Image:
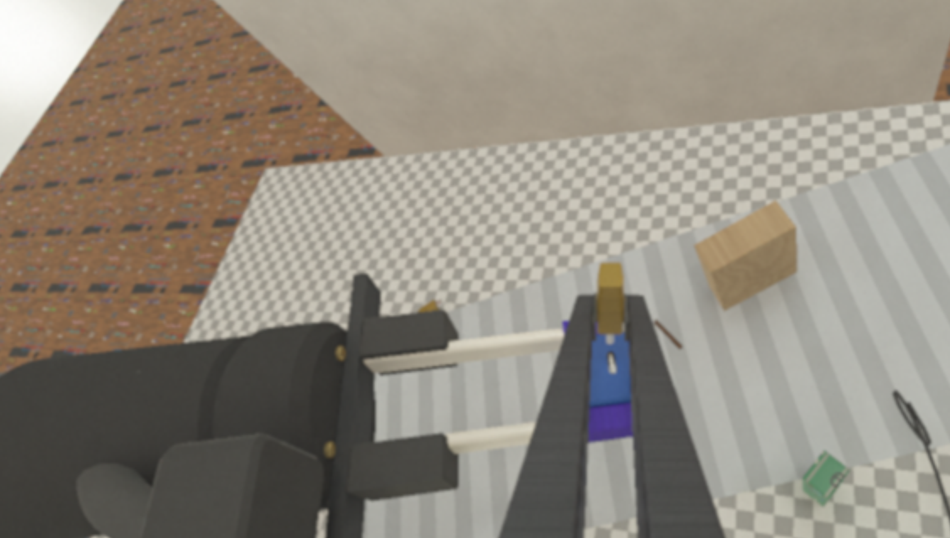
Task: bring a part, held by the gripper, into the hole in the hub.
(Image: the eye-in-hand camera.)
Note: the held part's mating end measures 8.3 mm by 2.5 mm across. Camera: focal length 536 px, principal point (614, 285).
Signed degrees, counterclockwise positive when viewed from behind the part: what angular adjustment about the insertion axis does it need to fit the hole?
+8
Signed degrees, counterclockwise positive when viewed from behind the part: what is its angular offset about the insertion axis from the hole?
-8
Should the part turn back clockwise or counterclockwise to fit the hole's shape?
counterclockwise
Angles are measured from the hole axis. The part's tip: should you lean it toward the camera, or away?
away
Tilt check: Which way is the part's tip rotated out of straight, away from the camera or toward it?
The tip is rotated 11° toward the camera.
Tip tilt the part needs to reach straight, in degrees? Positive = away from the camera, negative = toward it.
+11°
